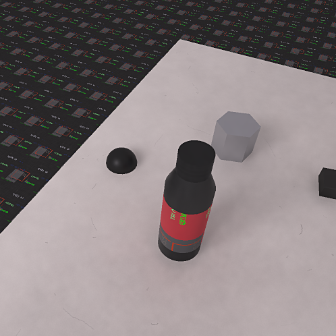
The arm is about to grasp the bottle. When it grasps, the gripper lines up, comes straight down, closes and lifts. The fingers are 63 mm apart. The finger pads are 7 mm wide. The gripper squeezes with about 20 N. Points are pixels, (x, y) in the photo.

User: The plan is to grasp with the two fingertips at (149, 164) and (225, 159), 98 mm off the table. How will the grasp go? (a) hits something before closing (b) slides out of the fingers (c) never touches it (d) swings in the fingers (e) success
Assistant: b
